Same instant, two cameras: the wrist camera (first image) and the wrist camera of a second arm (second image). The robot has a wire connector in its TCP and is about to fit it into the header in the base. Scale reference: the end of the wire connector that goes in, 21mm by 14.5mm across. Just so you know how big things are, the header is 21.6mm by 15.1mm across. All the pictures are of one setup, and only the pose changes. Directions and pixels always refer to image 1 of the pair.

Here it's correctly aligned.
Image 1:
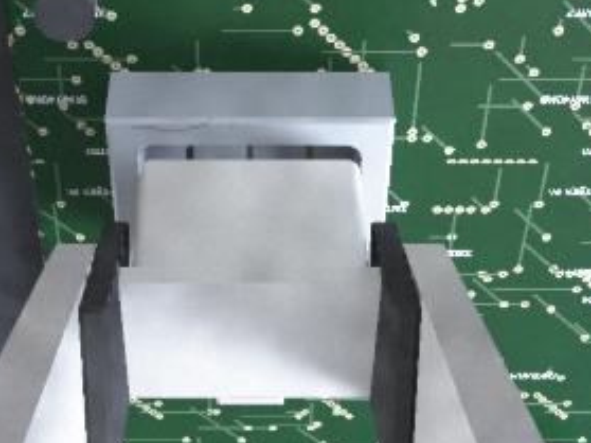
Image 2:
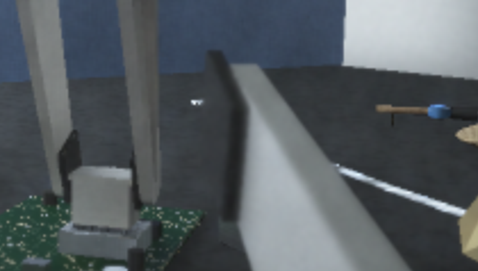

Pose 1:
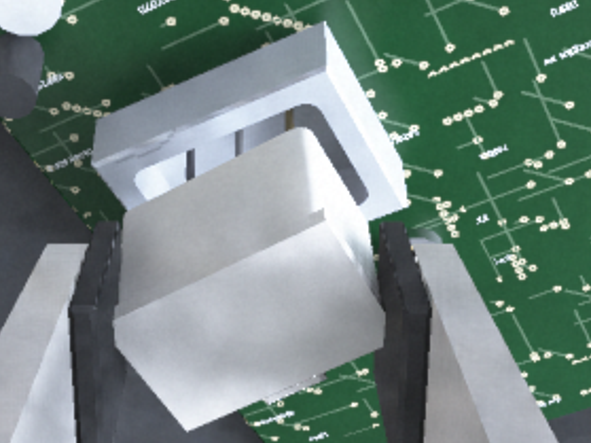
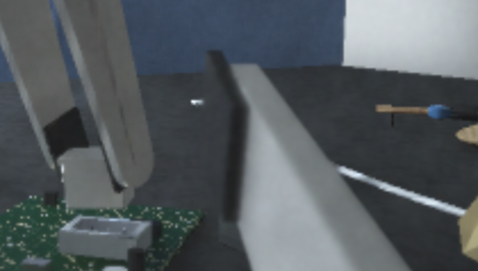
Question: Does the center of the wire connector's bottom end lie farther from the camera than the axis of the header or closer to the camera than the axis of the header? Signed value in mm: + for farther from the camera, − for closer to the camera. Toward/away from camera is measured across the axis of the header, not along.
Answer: -3

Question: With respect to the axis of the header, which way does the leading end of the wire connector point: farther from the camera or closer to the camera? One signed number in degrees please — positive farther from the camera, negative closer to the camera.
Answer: 7
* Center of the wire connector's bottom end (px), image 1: (245, 221)
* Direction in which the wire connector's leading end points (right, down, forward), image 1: [-0.03, -0.63, 0.78]

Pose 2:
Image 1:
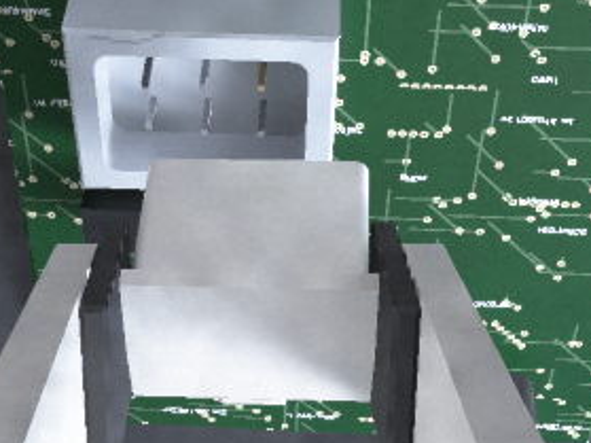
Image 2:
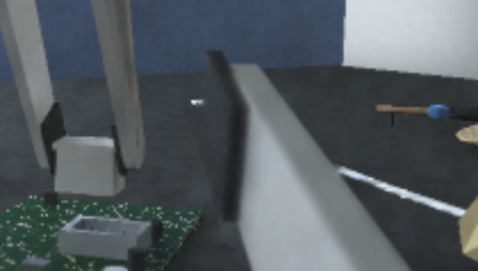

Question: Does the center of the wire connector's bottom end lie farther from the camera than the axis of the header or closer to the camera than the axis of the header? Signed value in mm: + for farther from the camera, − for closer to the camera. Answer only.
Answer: 2

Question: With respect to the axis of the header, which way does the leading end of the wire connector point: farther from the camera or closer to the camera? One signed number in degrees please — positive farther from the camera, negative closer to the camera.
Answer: 0
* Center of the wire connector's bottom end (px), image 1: (259, 214)
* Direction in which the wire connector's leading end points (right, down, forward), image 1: [0.06, -0.74, 0.67]

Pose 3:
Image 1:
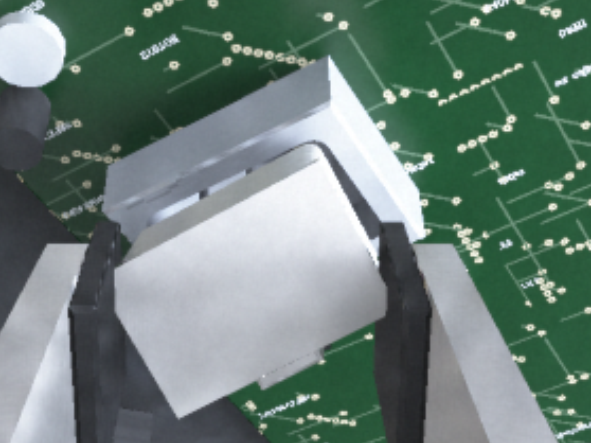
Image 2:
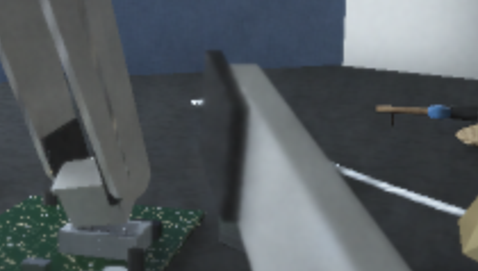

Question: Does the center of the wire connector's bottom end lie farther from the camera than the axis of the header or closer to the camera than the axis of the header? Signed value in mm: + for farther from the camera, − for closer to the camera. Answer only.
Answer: -2

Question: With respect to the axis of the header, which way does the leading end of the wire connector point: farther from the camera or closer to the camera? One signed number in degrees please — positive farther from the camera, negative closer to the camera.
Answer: 29
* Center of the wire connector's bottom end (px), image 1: (257, 249)
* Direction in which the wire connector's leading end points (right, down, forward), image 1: [0.06, -0.28, 0.96]

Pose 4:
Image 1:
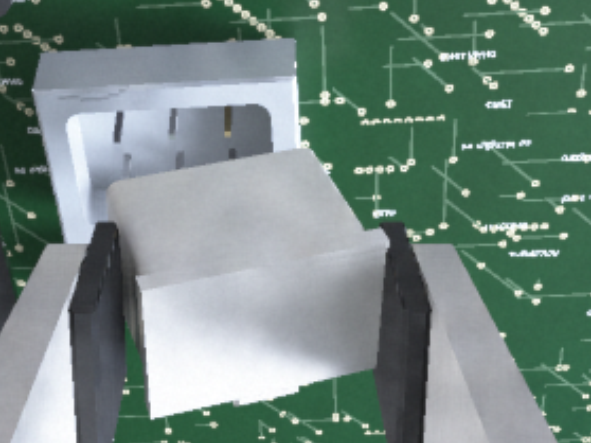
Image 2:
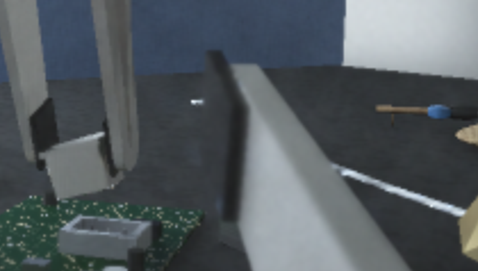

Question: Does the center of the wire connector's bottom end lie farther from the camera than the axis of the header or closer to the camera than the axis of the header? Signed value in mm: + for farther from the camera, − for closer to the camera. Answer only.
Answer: -3

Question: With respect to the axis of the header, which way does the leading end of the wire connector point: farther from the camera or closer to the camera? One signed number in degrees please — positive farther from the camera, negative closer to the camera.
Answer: 4
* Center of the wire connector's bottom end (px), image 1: (212, 223)
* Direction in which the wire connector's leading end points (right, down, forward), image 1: [-0.31, -0.61, 0.73]
